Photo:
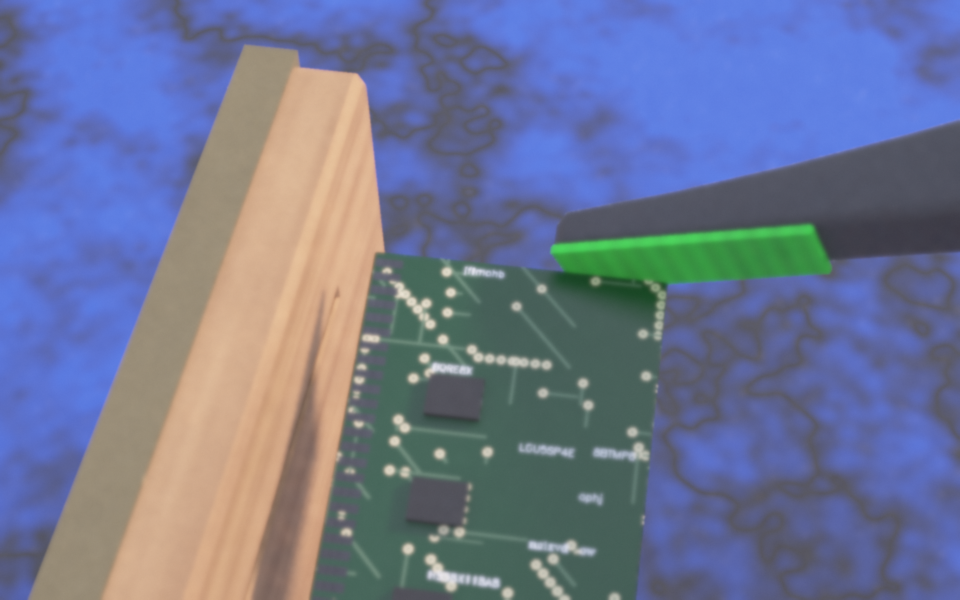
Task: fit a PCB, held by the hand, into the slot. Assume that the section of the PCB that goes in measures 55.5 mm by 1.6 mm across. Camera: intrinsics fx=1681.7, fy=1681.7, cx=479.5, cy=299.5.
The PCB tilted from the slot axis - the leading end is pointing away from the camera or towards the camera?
Towards

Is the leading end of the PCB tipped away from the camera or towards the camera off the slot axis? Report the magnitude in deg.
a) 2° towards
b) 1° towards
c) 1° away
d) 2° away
a

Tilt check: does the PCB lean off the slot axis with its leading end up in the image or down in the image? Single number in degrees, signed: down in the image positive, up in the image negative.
+1

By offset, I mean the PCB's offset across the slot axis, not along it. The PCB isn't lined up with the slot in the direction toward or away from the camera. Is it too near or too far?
Too near

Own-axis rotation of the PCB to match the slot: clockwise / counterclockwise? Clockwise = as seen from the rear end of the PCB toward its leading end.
Clockwise

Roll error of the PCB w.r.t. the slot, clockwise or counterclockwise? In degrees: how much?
12° counterclockwise

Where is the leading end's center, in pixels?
[338, 449]

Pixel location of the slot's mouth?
[288, 461]

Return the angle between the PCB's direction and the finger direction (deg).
21

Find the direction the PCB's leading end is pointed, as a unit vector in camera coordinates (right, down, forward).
[-0.99, -0.11, 0.10]

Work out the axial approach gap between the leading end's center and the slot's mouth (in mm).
7.1

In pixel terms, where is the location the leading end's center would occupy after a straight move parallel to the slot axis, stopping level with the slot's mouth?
[282, 441]

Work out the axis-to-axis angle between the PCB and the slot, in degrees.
2
